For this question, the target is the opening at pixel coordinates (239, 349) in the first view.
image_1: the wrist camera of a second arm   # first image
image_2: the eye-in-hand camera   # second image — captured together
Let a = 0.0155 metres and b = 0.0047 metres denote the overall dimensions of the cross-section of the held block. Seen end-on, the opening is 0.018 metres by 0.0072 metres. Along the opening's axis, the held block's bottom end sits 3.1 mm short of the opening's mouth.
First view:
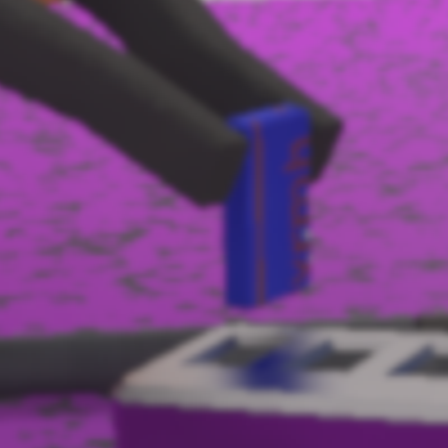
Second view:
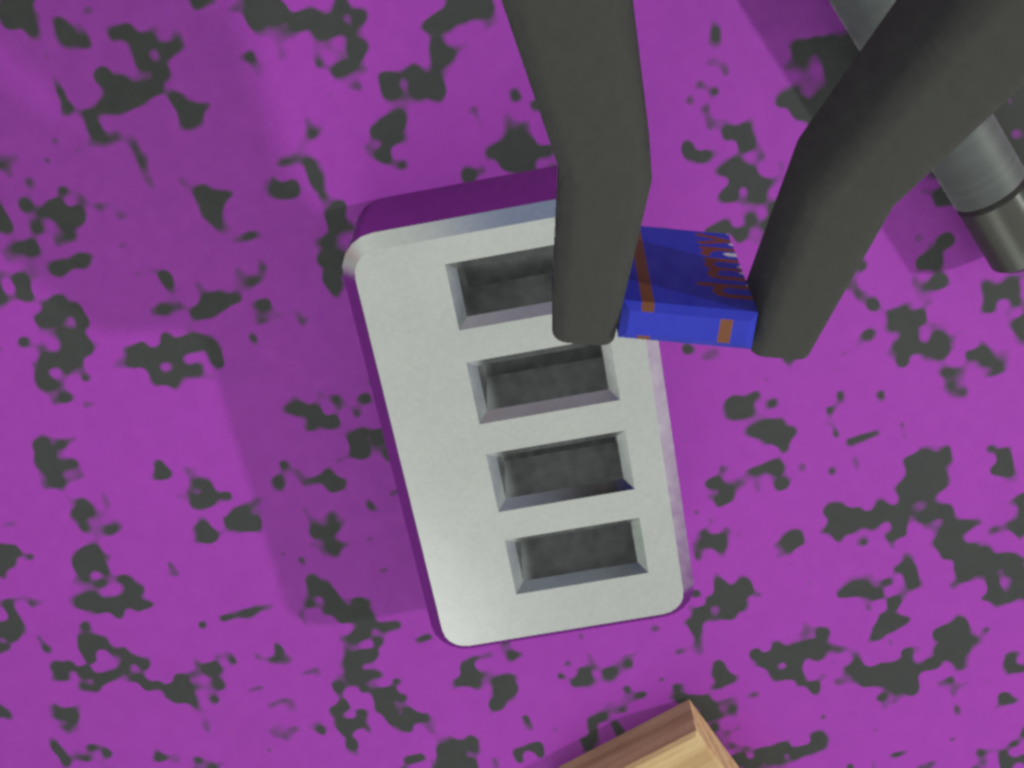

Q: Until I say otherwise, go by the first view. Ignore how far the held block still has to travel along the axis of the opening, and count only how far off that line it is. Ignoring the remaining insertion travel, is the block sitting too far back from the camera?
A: Yes.

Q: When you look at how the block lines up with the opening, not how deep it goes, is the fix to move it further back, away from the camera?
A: No

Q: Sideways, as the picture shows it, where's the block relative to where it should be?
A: Too far right

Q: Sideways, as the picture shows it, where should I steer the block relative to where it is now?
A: Further left

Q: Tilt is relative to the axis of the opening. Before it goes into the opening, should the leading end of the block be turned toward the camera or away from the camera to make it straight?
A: toward

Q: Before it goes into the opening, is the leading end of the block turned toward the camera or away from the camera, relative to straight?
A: away

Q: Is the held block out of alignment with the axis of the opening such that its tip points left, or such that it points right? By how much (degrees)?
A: left, 0.8°

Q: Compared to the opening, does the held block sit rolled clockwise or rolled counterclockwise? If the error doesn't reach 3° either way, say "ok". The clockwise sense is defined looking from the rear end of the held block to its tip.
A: clockwise

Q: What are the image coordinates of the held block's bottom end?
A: [268, 300]

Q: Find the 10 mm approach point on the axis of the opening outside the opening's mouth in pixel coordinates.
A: [236, 280]

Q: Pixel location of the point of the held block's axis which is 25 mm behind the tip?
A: [265, 136]

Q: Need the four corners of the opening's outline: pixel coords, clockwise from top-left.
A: [191, 362], [239, 335], [286, 337], [239, 364]

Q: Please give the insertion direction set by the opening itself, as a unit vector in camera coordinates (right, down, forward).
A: [0.06, 0.96, 0.26]

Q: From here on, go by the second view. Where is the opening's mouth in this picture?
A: [525, 284]

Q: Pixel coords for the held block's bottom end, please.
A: [667, 242]

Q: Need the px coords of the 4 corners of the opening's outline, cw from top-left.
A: [456, 271], [585, 248], [593, 297], [466, 320]

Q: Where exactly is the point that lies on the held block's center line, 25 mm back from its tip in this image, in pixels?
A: [685, 316]

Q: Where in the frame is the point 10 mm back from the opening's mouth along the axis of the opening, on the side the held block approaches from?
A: [527, 309]

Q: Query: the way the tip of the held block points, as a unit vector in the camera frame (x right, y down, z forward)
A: [0.03, -0.44, 0.90]

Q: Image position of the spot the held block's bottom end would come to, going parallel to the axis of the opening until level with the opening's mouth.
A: [664, 236]

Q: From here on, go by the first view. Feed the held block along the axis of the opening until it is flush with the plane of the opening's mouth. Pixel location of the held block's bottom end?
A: [268, 320]
